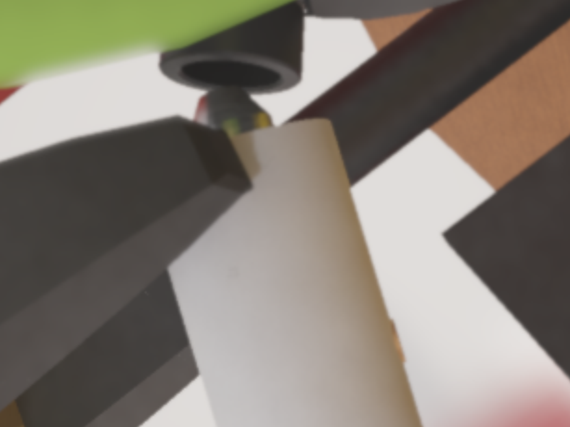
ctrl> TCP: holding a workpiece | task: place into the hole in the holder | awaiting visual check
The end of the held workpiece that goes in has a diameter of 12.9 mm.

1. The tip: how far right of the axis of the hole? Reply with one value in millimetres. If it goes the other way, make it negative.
-1.6
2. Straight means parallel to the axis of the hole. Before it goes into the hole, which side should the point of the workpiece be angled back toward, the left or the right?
It should be angled back toward the right.
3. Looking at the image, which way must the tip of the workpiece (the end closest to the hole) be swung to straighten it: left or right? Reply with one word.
right
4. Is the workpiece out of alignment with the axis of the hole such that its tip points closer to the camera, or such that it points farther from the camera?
Closer
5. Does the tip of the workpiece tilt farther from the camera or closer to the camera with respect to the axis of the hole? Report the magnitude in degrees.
2° closer
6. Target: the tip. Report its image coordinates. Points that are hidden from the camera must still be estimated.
(219, 93)
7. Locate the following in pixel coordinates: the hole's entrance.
(231, 77)
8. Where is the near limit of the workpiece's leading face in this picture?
(219, 88)
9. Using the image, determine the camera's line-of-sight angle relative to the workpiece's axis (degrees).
78
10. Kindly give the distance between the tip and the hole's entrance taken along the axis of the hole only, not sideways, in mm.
2.5
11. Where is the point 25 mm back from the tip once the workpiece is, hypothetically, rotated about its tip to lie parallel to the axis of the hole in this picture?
(209, 261)
